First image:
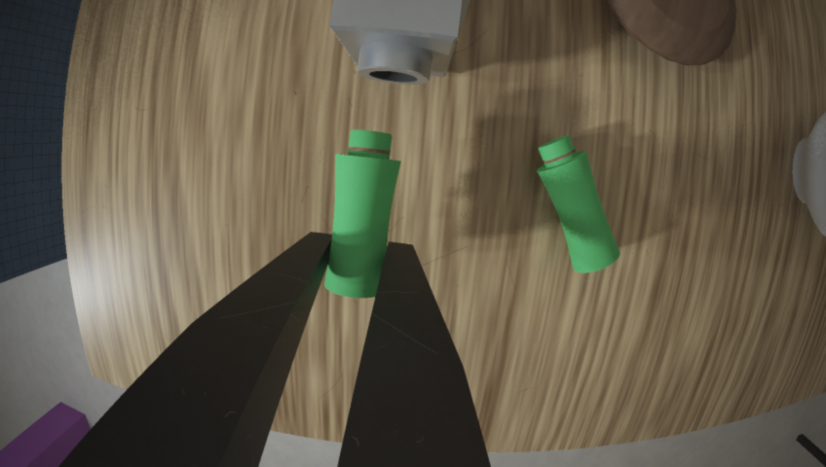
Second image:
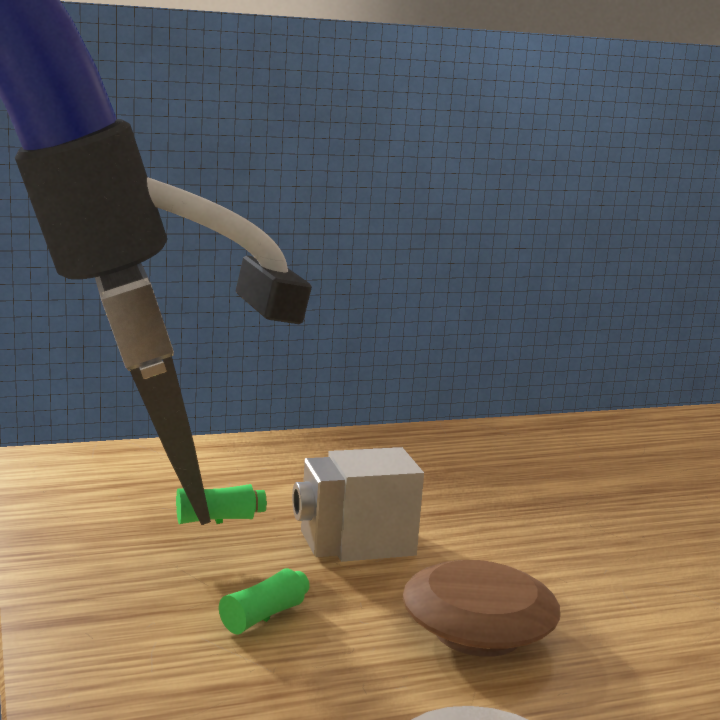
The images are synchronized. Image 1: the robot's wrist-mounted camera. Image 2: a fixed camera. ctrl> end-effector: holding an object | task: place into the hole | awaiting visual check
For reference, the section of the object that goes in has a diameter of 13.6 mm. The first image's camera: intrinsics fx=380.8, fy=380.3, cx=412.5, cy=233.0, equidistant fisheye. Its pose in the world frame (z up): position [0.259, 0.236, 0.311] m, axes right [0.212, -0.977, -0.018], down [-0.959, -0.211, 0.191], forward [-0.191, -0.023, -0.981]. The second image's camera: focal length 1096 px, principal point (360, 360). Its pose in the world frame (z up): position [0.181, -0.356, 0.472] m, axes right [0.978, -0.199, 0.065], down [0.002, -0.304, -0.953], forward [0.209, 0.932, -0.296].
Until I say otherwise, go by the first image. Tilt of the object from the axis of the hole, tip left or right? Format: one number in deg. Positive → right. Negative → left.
0
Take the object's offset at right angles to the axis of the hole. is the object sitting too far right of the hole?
no
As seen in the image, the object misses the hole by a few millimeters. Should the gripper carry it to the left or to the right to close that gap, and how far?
To the right, 5 mm
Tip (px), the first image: (371, 132)
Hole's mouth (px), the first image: (393, 76)
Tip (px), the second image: (264, 500)
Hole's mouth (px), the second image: (296, 501)
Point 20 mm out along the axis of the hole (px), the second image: (264, 503)
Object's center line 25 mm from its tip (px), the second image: (223, 503)
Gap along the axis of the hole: 19 mm
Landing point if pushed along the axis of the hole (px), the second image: (294, 498)
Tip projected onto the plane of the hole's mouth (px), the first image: (378, 75)
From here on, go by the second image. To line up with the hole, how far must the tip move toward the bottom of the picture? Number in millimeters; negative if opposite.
+2
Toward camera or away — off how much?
4 mm away from the camera.
